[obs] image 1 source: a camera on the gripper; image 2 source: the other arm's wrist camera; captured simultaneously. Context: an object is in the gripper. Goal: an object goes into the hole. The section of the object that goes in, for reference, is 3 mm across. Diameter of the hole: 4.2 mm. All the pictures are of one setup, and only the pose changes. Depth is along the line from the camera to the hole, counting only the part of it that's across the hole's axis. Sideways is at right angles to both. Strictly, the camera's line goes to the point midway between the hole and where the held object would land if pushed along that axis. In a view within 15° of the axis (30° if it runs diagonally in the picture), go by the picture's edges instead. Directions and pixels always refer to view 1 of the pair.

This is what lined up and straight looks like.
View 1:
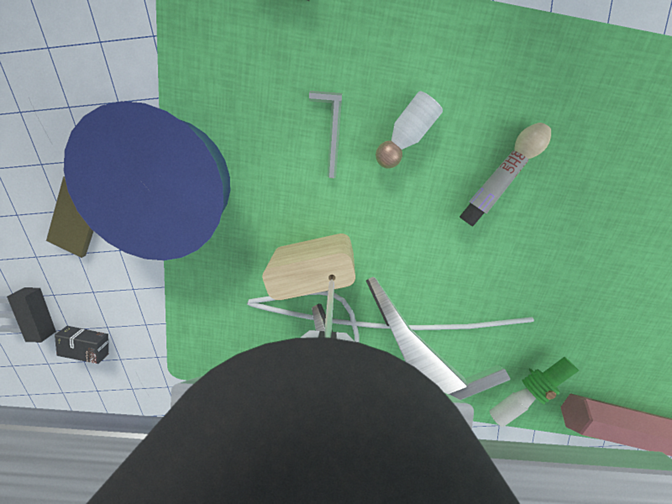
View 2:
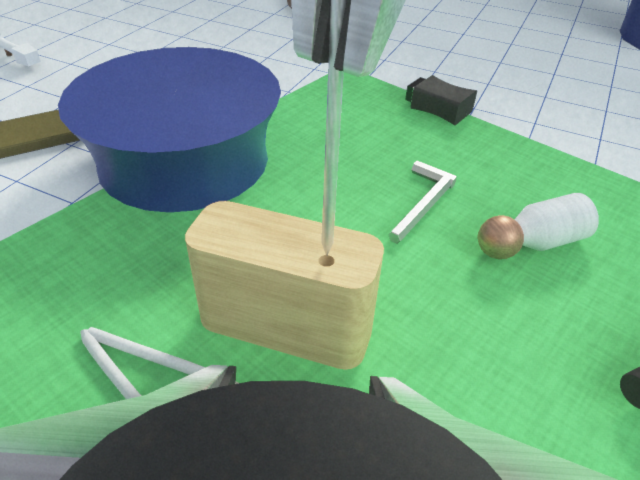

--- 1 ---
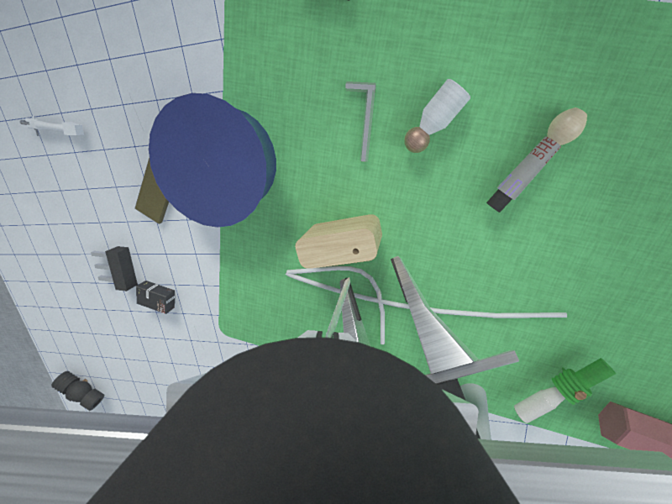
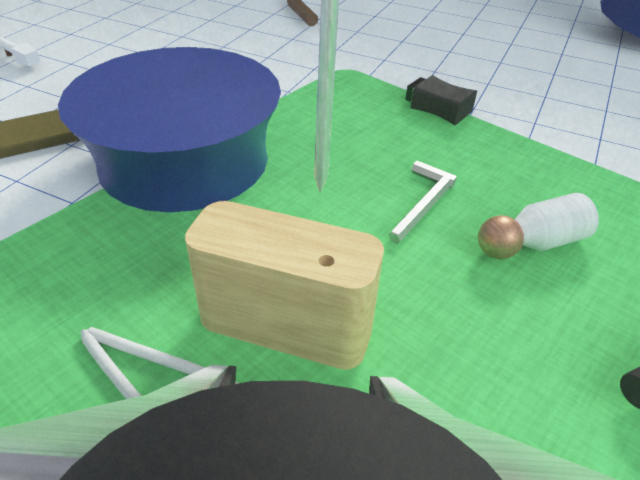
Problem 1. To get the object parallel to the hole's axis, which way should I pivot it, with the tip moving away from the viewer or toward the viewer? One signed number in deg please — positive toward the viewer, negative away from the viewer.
-1
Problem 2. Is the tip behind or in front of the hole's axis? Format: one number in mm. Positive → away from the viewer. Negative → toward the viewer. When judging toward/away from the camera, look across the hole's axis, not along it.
+5.1
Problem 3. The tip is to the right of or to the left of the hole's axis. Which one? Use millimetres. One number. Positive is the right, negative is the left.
+2.8
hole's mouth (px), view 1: (355, 251)
